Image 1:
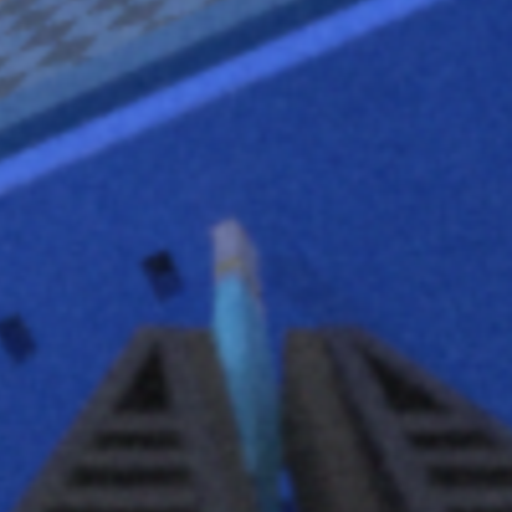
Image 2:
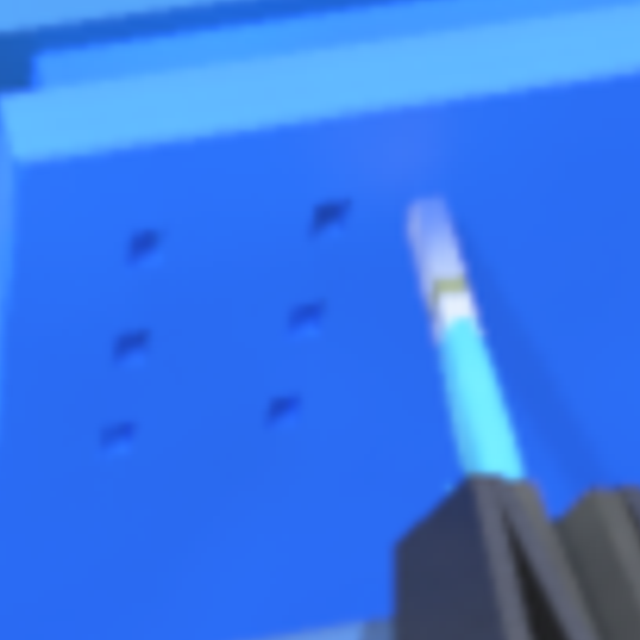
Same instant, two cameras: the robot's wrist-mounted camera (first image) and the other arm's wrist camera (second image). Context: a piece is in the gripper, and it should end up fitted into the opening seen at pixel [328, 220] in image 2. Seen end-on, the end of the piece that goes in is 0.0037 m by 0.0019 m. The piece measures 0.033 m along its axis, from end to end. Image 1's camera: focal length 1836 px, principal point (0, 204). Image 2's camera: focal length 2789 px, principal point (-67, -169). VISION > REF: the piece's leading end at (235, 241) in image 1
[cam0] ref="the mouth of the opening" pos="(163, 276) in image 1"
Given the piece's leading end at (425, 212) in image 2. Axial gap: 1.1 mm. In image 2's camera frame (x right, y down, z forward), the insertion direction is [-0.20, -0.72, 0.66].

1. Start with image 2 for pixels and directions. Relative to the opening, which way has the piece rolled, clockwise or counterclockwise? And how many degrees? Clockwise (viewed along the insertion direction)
Counterclockwise, 4°
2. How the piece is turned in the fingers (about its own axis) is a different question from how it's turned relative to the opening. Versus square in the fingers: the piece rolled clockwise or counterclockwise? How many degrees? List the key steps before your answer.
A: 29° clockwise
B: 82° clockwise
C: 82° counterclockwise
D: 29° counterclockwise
Across its leading end, its midline runs from (411, 213) to (439, 210)
Square in the fingers, that would run from (413, 209) to (436, 214)
So it's rolled about 29° counterclockwise
Answer: D
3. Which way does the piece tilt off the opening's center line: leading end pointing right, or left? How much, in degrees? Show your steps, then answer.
Leading end at (425, 212)
10 mm back along its center line: (459, 342)
If it were straight, that would be at (475, 338)
The difference has a component of 16.3 px left
At about 15.75 px/mm, that's 16.3 / 15.75 = 1.0 mm
Its rear end leans asin(1.0 / 10) = 6° that way, so its leading end points right
Answer: Right, 6°
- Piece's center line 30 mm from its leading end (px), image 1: (251, 468)
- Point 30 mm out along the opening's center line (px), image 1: (203, 481)
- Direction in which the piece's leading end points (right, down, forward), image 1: [0.08, -0.45, 0.89]
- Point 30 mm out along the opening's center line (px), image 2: (478, 629)
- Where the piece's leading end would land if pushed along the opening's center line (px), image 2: (419, 198)
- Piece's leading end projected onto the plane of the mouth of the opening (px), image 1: (233, 235)
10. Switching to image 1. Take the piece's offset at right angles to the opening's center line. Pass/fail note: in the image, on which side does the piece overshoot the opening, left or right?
Right
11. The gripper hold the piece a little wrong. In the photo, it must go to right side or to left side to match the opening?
Left side
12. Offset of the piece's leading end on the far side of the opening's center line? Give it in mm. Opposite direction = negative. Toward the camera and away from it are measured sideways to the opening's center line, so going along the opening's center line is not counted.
-2.1
